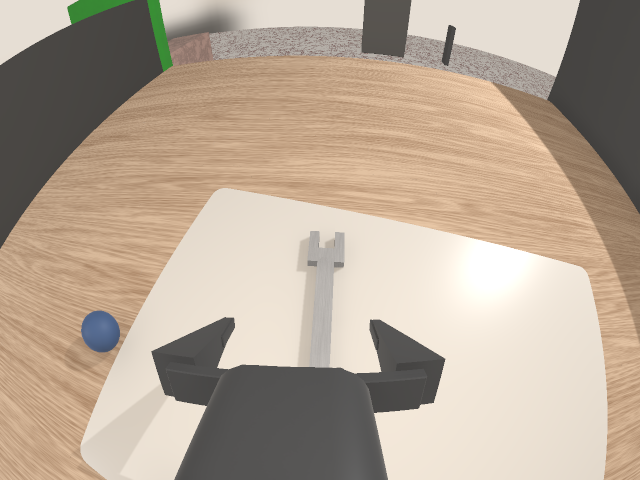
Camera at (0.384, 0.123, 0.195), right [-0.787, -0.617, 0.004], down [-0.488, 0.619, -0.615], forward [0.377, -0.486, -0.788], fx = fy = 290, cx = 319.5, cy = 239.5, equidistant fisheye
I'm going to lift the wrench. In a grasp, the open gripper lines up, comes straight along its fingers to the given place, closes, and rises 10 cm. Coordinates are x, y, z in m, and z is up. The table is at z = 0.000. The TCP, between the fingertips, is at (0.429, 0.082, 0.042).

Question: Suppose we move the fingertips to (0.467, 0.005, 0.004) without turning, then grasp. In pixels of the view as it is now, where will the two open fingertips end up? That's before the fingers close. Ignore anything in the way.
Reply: (282, 244) and (374, 244)

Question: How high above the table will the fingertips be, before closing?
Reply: 0.004 m

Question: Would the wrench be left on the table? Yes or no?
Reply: No
